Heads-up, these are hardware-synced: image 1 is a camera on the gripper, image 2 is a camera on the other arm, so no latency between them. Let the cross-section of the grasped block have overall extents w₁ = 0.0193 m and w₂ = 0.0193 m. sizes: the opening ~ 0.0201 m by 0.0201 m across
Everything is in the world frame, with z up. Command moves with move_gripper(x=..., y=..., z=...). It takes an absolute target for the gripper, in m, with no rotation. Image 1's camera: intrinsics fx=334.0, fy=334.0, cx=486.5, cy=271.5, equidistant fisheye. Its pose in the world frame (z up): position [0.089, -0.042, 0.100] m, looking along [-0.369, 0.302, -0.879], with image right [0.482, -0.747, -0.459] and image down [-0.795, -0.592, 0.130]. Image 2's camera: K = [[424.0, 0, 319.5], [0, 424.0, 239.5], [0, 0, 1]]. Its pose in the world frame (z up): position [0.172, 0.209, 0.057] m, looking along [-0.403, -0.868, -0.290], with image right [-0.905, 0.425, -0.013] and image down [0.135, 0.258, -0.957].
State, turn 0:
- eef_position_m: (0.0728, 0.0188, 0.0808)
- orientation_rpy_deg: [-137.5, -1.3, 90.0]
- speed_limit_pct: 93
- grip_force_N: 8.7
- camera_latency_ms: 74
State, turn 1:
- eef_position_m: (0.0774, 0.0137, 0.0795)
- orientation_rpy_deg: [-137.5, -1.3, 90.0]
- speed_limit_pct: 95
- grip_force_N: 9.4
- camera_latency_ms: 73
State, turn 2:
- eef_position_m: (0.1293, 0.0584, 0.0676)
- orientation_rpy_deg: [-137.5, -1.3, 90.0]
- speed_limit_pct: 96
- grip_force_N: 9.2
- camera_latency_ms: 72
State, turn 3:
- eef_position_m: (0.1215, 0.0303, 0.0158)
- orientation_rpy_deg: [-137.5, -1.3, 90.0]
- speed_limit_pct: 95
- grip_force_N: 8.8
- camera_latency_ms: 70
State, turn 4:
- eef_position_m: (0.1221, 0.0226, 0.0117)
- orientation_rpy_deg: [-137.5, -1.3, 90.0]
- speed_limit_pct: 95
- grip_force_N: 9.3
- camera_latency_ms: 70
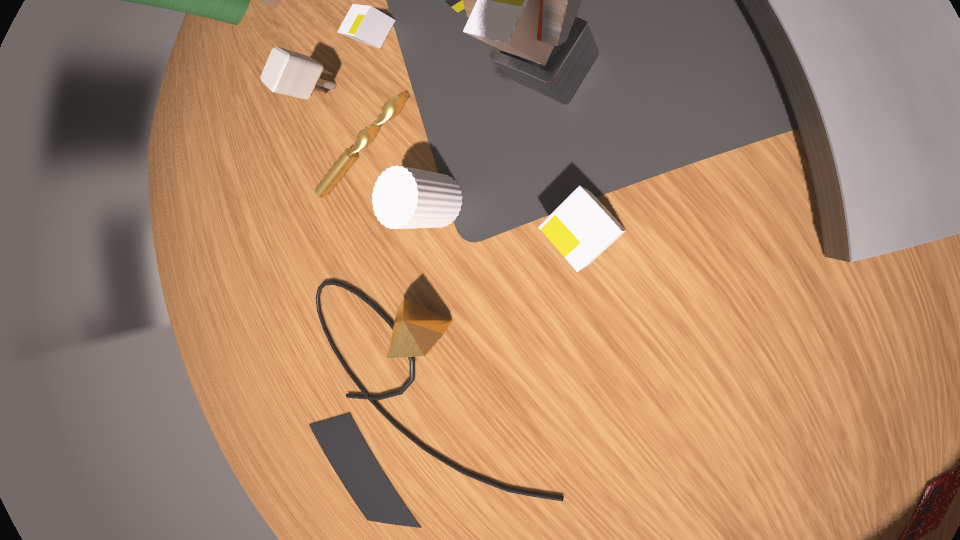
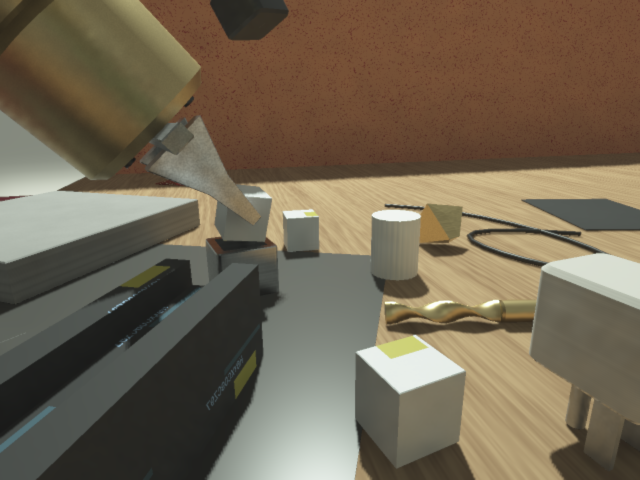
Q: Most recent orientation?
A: [-137.5, -1.3, 90.0]

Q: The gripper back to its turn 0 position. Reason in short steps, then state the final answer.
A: Now at (0.1221, 0.0226, 0.0117)
Move by (-0.0493, -0.0038, 0.0691)
x: 0.1221 - 0.0493 = 0.0728
y: 0.0226 - 0.0038 = 0.0188
z: 0.0117 + 0.0691 = 0.0808
So: move_gripper(x=0.0728, y=0.0188, z=0.0808)
